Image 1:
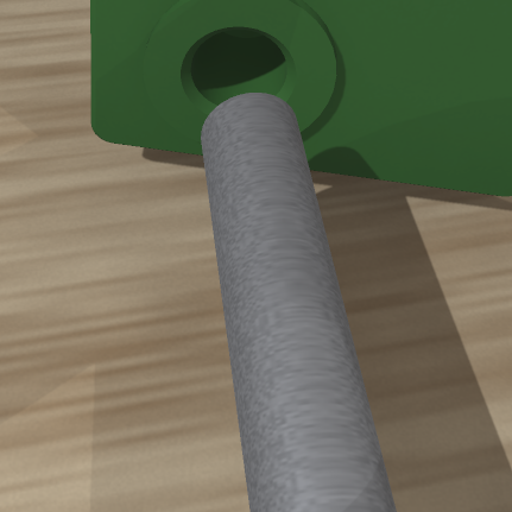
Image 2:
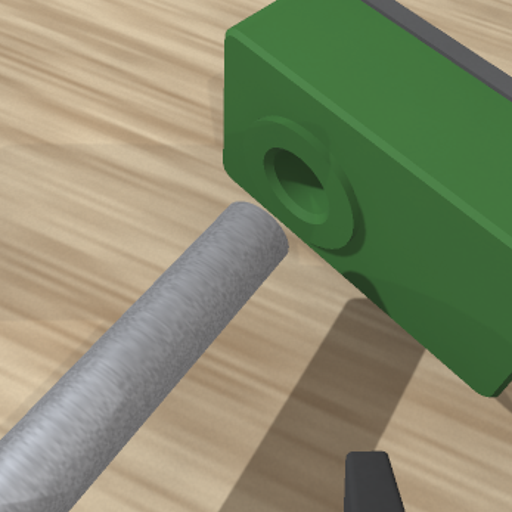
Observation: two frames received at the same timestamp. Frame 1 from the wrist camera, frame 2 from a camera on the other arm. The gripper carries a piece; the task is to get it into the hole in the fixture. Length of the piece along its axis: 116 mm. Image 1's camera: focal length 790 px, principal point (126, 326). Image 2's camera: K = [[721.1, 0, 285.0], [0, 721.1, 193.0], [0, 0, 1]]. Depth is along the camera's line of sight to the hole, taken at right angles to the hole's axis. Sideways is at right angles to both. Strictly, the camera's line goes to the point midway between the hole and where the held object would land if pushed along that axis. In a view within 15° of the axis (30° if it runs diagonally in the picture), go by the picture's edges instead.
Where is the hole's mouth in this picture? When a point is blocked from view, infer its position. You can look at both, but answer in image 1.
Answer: (237, 77)

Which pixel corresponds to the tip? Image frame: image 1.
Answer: (249, 133)

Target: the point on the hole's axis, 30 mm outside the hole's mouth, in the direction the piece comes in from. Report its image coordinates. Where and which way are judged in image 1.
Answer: (222, 197)

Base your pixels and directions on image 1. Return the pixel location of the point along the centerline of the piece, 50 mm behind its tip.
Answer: (295, 378)

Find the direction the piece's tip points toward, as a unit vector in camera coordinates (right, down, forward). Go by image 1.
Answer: [-0.03, -0.79, 0.61]

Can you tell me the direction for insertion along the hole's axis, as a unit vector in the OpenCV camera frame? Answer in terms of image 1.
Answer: [0.16, -0.81, 0.56]

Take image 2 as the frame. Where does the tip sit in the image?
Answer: (257, 231)

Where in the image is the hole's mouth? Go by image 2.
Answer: (295, 186)

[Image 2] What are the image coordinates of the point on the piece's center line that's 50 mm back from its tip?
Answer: (92, 411)

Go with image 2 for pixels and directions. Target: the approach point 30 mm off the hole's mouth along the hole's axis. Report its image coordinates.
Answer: (195, 264)

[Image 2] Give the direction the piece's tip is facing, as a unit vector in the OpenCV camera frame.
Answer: [0.55, -0.60, 0.57]

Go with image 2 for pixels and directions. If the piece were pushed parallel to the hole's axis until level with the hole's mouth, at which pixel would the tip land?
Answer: (305, 193)

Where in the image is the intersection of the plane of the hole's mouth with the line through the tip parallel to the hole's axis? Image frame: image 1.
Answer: (254, 76)

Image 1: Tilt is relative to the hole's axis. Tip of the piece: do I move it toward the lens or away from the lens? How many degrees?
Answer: Toward the lens, 3°

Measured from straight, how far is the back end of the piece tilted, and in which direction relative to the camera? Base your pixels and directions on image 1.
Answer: 3°, toward the camera

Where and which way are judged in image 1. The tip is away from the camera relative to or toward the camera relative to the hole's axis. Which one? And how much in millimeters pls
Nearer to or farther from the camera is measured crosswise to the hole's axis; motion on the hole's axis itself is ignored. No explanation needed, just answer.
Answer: toward, 0.4 mm

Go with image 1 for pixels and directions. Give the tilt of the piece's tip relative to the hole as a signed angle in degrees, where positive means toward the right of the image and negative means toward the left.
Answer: -11°
